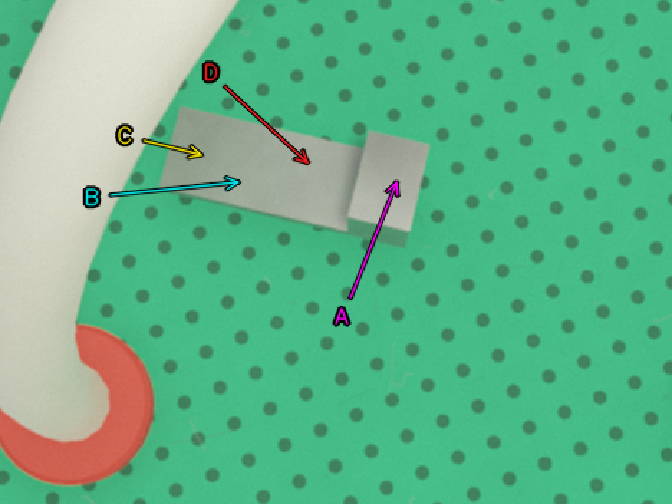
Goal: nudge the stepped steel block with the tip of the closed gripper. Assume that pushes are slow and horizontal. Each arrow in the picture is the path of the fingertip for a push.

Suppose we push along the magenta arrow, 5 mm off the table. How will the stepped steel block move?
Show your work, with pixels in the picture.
The push goes from (350, 297) to (396, 182).
In the picture, it goes mostly up.
The center of mass is at (335, 182). Projected to the push's height, it's at (336, 187).
The push's line passes right of the center of mass.
Pushing up, right of the center of mass, turns it counterclockwise.
Answer: It slides, and turns counterclockwise by about 40° (seen from above).
